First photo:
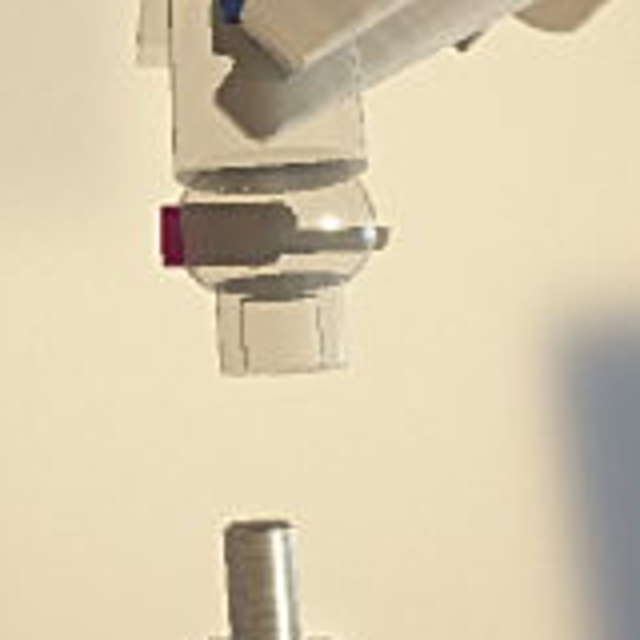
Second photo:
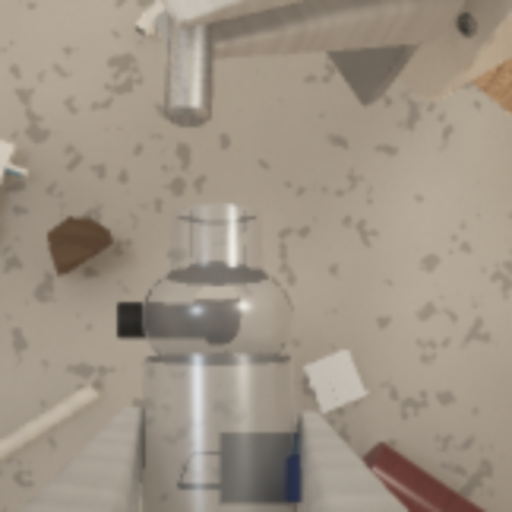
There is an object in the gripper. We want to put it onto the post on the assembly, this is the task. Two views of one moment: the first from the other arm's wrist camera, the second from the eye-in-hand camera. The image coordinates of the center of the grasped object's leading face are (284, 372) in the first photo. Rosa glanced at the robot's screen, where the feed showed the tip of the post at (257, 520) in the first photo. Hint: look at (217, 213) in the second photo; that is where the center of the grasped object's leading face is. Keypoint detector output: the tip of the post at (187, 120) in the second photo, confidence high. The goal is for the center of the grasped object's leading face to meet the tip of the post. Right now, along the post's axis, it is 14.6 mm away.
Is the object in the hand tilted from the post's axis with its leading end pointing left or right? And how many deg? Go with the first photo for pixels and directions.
0°
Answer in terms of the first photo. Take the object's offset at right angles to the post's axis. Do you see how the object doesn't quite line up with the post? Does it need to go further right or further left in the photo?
It needs to go further left.
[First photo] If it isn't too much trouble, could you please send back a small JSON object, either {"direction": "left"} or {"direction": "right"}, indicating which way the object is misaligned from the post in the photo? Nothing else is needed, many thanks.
{"direction": "right"}
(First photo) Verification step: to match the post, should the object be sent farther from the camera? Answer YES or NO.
YES
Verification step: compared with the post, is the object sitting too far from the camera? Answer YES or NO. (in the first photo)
NO
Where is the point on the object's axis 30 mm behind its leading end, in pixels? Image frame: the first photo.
(265, 79)
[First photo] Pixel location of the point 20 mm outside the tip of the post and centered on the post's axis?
(245, 325)
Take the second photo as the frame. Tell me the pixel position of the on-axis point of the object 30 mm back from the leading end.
(219, 435)
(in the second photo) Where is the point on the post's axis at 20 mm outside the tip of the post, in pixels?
(182, 255)
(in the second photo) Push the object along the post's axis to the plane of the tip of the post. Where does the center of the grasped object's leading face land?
(219, 114)
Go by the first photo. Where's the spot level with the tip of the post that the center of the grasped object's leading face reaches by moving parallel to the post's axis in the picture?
(294, 521)
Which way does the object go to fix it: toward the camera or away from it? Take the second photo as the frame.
Away from the camera, 2.9 mm.
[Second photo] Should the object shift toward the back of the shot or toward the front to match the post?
Toward the back
